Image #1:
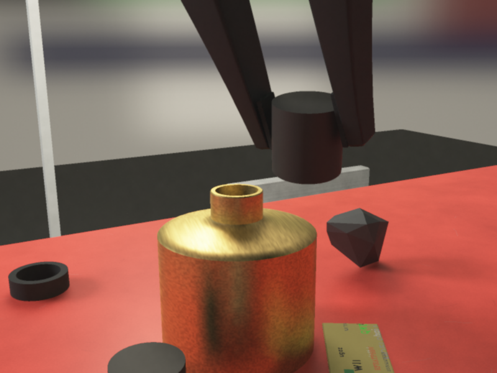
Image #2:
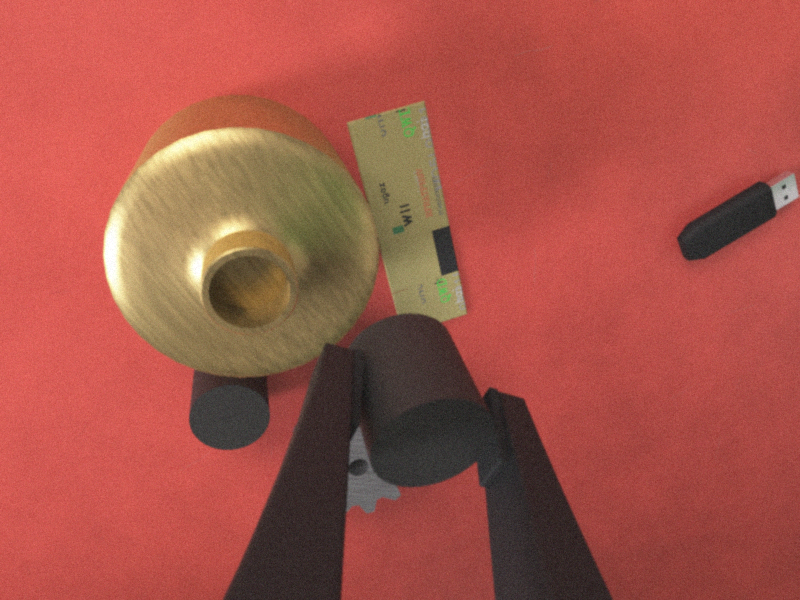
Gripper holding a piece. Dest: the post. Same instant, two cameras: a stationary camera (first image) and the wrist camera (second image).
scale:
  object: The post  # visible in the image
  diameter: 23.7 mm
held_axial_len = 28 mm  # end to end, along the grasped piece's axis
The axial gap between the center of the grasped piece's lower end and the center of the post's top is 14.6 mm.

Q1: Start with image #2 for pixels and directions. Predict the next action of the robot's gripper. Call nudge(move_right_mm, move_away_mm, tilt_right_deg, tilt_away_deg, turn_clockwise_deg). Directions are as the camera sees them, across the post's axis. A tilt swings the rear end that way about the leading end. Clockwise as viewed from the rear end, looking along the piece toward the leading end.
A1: nudge(-30.8, -20.2, 0, -12, 0)

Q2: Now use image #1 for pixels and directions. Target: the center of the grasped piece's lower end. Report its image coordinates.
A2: (306, 169)

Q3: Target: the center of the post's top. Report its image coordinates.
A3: (236, 190)

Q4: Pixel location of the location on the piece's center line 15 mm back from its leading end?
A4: (307, 134)

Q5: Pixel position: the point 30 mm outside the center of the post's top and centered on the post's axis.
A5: (235, 123)

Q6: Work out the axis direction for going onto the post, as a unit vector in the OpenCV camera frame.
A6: [0.01, 0.97, 0.25]

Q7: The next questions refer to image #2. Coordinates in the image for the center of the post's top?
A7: (250, 292)

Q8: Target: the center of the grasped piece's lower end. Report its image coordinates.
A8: (398, 357)

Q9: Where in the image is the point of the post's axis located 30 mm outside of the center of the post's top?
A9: (253, 354)

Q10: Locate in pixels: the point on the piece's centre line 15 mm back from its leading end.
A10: (415, 400)

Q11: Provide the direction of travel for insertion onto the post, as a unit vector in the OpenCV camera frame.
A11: [-0.23, -0.43, 0.88]

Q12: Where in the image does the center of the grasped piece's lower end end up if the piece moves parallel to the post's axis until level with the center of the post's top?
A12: (386, 329)

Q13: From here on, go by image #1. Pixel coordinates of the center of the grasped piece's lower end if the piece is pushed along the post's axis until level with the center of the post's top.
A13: (305, 204)
